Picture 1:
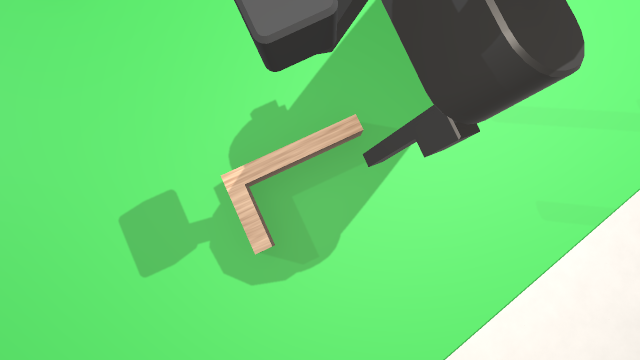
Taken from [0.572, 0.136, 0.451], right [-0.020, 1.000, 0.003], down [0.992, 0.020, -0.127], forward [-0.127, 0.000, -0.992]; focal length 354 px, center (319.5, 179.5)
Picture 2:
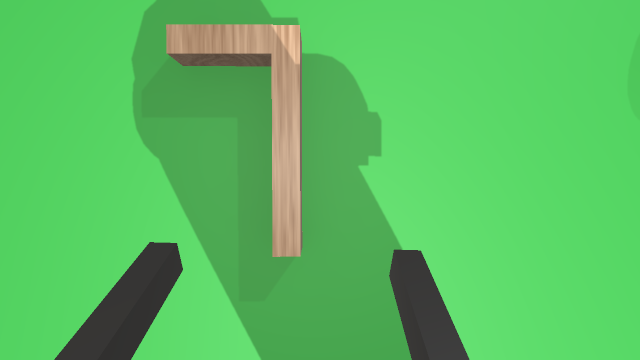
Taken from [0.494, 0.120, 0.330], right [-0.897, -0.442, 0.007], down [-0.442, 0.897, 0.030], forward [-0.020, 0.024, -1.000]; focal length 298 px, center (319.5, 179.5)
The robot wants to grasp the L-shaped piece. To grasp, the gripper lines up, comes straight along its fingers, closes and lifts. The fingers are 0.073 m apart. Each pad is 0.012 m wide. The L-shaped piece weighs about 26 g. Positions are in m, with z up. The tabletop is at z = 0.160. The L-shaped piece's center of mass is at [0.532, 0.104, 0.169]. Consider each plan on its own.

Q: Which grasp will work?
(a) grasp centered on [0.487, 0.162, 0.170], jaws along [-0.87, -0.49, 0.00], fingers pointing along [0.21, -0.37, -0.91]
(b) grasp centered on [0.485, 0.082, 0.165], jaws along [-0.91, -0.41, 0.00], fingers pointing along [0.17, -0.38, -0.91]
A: (a)

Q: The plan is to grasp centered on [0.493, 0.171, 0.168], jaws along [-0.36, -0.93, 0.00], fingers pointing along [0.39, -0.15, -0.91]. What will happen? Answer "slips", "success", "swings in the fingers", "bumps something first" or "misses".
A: slips

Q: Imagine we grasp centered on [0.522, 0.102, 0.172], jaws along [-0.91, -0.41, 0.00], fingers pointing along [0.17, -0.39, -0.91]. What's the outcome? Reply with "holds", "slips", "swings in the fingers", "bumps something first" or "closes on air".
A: holds

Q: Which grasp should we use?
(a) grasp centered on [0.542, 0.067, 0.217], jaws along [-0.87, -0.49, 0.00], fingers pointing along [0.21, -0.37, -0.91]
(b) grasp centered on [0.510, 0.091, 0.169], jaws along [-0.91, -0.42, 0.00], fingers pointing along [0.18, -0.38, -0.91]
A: (b)

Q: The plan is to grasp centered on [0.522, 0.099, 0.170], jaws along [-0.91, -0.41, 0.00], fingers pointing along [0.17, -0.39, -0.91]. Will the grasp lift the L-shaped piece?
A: Yes.

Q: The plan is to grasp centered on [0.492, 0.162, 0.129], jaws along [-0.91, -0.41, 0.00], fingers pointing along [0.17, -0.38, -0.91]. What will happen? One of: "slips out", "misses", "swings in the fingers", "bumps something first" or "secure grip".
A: bumps something first

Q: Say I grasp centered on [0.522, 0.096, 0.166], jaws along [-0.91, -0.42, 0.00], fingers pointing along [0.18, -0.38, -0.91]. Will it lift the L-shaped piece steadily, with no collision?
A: Yes

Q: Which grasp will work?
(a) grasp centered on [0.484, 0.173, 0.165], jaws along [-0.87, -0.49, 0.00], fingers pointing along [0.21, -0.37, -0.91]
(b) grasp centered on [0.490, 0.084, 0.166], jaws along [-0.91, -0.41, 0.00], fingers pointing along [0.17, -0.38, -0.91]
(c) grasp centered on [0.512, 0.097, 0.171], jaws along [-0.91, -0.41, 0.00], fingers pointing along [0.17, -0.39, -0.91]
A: (c)
